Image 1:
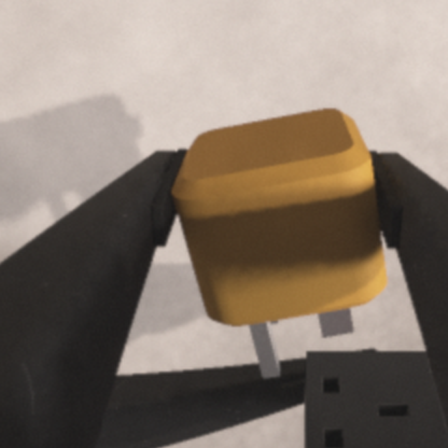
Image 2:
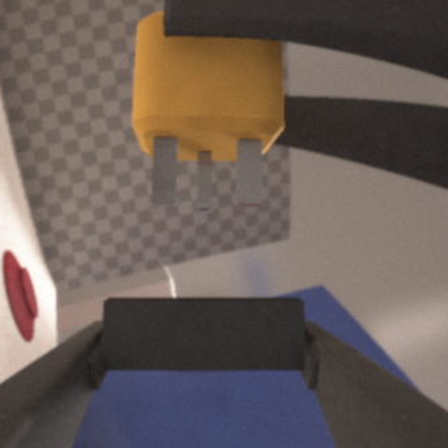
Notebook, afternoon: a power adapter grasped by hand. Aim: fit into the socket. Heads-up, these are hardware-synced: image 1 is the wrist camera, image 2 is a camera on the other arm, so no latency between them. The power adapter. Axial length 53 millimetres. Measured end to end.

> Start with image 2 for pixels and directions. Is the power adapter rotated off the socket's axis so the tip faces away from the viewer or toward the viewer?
away

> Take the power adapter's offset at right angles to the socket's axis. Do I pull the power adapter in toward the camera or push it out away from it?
Push it out away from the camera, 17.0 mm.

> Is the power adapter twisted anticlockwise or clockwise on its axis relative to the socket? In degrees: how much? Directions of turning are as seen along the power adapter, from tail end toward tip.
anticlockwise, 3°
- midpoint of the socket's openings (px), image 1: (367, 409)
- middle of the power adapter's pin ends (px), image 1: (308, 336)
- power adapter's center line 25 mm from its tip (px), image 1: (290, 252)
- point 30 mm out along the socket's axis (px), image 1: (377, 321)
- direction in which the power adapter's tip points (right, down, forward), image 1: [0.19, 0.92, 0.35]
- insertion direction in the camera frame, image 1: [-0.01, 0.94, 0.34]
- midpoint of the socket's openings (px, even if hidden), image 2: (205, 302)
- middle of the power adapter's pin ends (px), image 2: (204, 208)
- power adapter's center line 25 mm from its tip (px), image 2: (206, 124)
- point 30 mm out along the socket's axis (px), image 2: (205, 209)
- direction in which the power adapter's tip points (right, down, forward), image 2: [-0.01, 0.99, 0.15]
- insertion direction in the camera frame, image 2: [0.00, 1.00, -0.05]
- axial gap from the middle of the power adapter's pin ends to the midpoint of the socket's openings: 24.8 mm
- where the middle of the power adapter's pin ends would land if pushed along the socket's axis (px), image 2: (205, 296)
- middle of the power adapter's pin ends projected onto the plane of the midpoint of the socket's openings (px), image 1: (305, 408)
